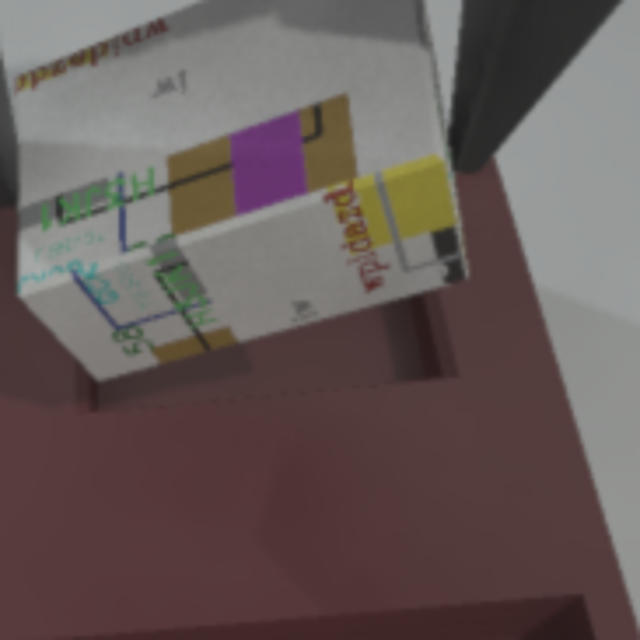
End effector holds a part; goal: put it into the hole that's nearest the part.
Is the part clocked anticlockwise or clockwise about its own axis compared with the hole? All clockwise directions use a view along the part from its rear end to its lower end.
Clockwise

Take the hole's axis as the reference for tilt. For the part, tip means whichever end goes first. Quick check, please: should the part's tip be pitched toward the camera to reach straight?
Yes

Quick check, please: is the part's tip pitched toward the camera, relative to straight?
No

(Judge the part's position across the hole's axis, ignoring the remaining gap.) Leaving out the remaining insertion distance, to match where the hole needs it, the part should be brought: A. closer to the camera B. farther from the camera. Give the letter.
B

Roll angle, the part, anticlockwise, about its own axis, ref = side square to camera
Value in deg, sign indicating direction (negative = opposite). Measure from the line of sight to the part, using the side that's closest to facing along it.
-17.3
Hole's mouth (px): (253, 300)
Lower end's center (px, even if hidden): (263, 230)
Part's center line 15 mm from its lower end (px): (228, 159)
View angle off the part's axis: 39.9 degrees
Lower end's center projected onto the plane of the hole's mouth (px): (264, 371)
